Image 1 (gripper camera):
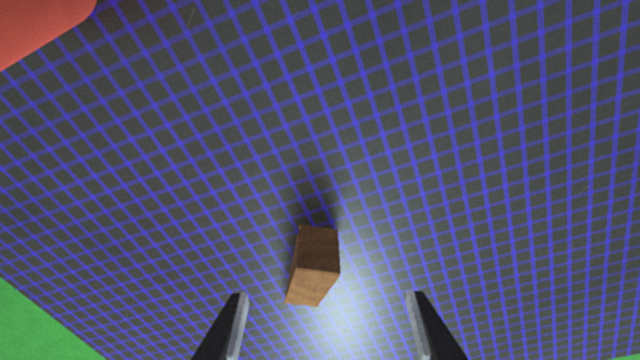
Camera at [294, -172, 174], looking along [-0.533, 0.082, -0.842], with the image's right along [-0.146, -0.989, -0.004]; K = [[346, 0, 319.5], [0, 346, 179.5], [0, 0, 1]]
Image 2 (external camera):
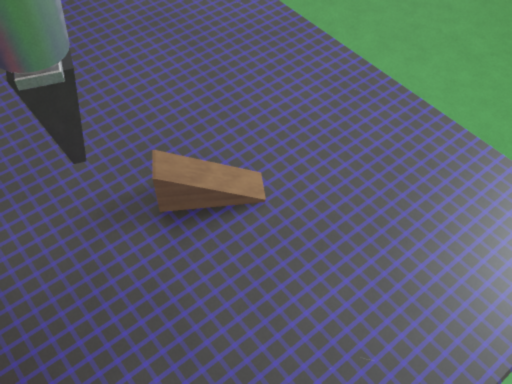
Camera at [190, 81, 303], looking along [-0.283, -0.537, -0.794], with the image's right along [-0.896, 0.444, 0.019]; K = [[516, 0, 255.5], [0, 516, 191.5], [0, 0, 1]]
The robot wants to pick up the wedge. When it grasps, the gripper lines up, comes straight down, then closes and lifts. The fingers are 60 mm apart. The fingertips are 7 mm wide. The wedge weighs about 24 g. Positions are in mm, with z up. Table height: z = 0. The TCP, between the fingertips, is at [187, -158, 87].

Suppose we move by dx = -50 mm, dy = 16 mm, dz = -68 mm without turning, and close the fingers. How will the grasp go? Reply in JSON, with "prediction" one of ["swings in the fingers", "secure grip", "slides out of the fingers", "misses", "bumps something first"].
{"prediction": "secure grip"}

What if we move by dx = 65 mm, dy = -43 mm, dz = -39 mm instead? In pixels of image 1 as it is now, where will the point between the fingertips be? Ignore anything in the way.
[419, 82]

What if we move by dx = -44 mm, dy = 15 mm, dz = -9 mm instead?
[307, 343]

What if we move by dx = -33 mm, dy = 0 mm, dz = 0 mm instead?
[337, 346]
